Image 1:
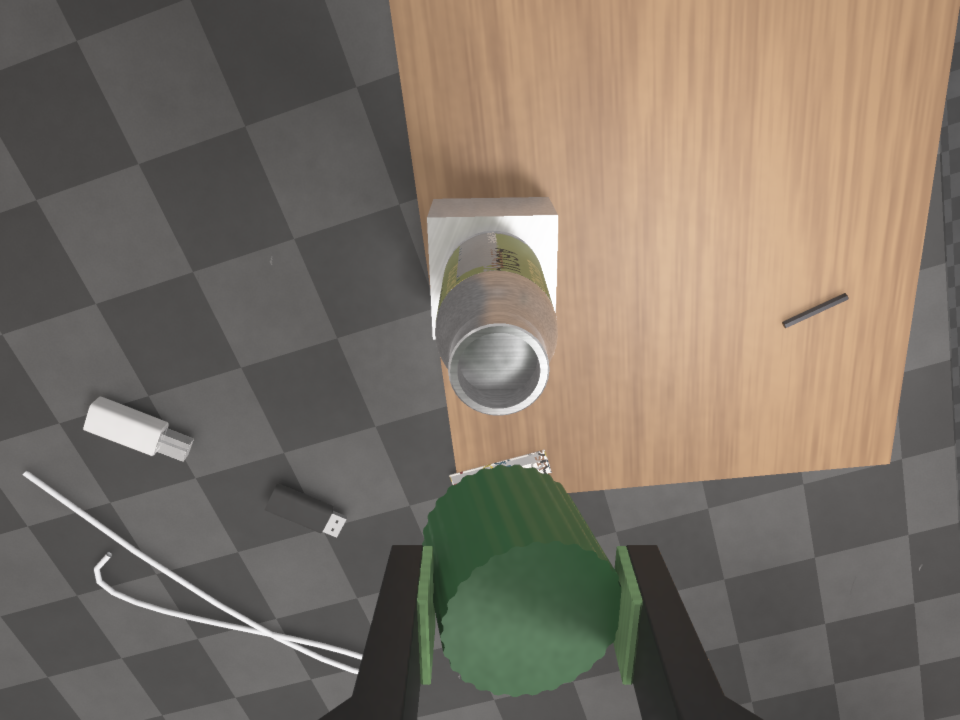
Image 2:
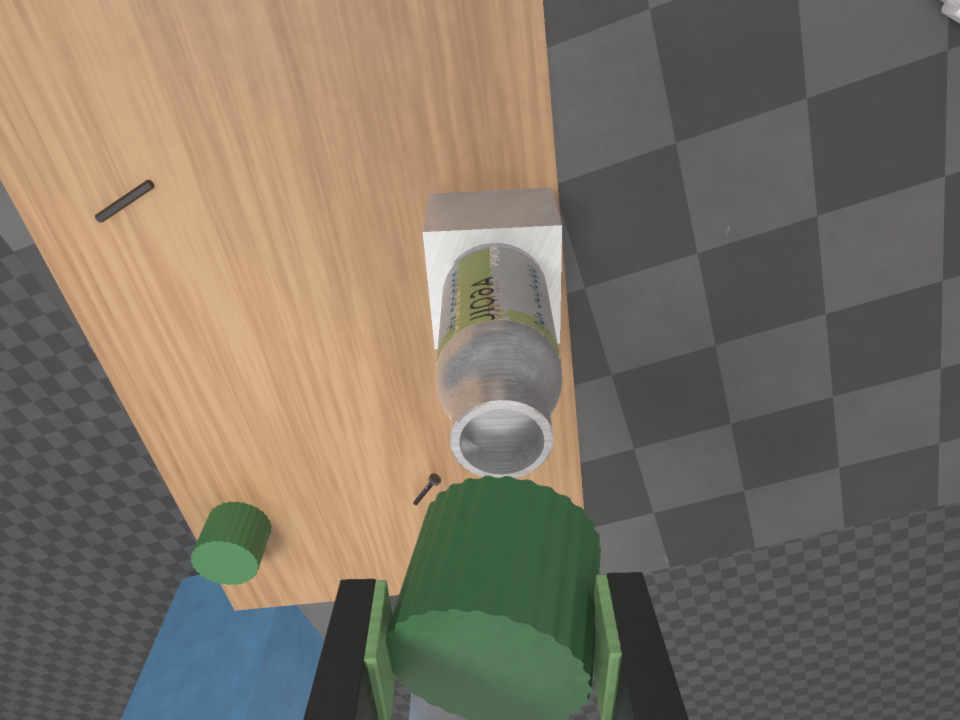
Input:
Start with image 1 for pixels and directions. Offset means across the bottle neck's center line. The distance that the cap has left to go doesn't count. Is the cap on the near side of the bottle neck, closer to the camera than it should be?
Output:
No
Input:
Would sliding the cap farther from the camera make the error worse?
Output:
Yes
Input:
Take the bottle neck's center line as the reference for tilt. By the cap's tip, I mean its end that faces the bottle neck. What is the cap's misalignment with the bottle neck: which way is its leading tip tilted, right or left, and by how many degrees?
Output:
Left, 11 degrees
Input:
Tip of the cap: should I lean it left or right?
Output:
Right.
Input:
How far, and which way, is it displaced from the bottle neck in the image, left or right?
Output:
2 mm left
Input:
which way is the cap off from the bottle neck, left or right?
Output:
left
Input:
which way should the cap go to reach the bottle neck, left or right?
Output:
right
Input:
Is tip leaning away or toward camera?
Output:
away
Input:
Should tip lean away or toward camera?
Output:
toward
